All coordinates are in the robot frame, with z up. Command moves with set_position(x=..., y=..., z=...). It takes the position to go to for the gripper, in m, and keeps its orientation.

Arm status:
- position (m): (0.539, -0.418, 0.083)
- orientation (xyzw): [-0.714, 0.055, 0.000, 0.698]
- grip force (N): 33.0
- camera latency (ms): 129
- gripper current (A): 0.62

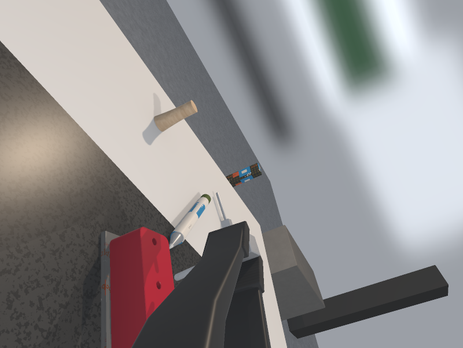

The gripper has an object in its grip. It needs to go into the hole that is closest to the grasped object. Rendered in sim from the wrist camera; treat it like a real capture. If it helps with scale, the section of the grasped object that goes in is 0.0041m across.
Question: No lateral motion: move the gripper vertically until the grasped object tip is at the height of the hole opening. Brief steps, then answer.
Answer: Now at (0.539, -0.418, 0.083)
Move by (0.000, 0.000, -0.012)
x: 0.539 + 0.000 = 0.539
y: -0.418 + 0.000 = -0.418
z: 0.083 - 0.012 = 0.071
Final answer: set_position(x=0.539, y=-0.418, z=0.071)

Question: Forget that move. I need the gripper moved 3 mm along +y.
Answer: set_position(x=0.539, y=-0.415, z=0.083)

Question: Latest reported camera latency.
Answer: 129 ms
